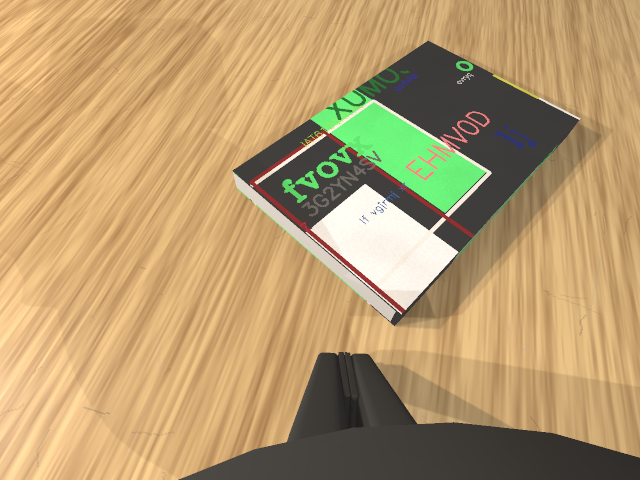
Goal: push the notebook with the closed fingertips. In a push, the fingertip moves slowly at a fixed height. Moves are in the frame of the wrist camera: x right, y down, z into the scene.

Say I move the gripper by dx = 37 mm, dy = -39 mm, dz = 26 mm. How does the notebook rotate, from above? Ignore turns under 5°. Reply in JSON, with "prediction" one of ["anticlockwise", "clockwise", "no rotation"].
{"prediction": "anticlockwise"}

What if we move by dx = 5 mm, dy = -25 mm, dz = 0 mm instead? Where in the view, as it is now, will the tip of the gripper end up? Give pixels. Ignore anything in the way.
[360, 289]
